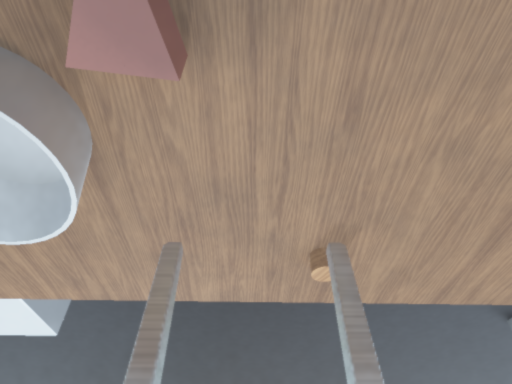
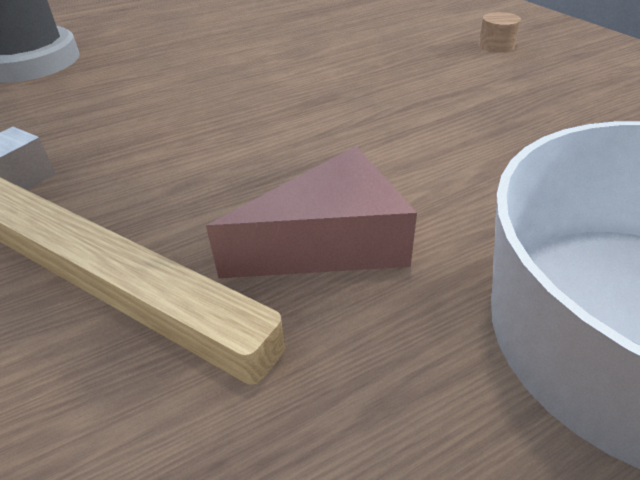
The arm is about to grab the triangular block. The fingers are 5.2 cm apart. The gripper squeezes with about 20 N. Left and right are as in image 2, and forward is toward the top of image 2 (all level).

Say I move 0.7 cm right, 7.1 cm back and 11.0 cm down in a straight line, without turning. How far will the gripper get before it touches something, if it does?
All the way
